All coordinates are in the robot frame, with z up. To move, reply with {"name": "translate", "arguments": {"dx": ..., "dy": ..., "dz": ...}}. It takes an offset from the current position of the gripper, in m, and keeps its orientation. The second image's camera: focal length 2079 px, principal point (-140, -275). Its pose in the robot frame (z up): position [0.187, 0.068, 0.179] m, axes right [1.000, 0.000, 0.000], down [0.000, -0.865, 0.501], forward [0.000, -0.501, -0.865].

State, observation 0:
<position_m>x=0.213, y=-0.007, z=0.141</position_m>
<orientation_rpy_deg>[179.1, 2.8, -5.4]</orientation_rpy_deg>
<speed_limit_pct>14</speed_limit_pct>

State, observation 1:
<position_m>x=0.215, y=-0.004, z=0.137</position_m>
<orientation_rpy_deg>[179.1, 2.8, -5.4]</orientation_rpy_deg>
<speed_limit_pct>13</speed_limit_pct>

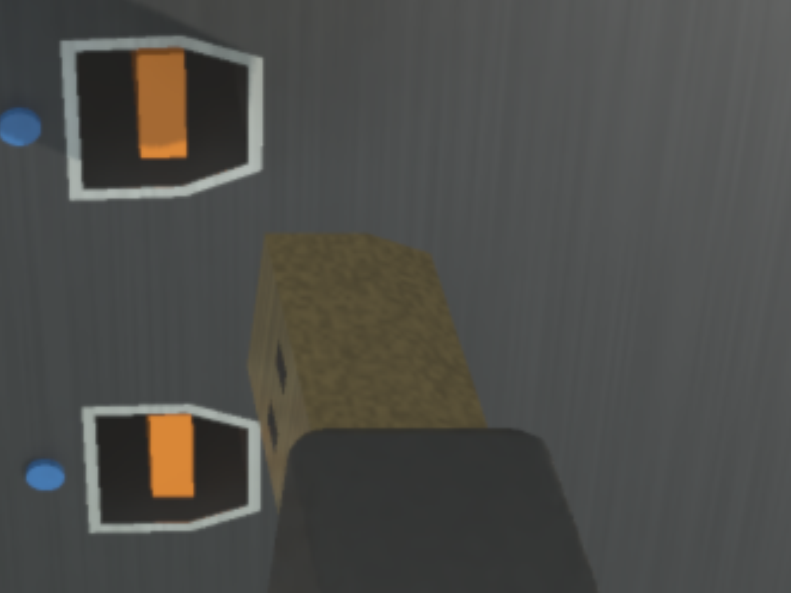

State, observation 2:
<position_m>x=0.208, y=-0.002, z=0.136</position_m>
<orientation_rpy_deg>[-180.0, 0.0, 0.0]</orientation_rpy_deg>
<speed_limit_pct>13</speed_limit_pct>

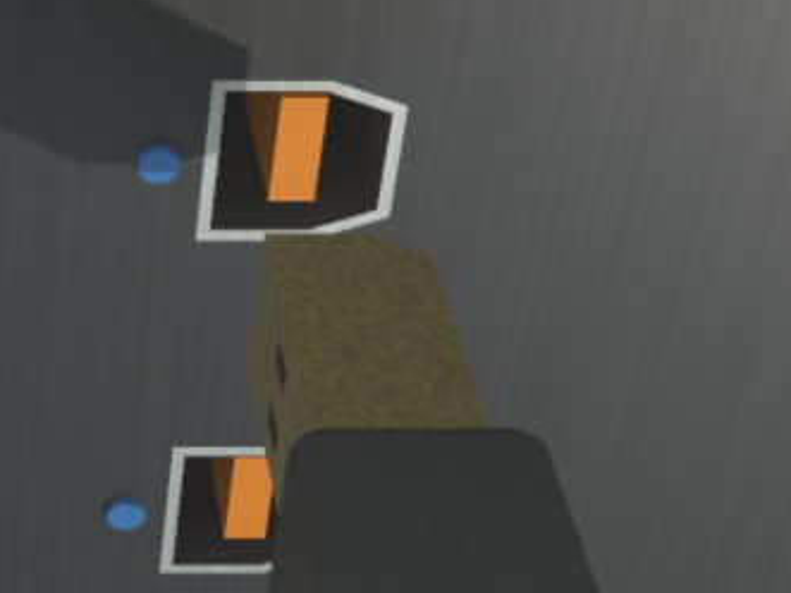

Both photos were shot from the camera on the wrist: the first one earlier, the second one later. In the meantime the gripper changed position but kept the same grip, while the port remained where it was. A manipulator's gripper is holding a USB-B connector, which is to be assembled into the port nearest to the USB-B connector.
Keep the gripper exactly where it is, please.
{"name": "translate", "arguments": {"dx": 0.000, "dy": 0.000, "dz": 0.000}}
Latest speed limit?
13%
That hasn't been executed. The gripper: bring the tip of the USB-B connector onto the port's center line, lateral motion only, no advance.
{"name": "translate", "arguments": {"dx": 0.000, "dy": 0.000, "dz": 0.000}}
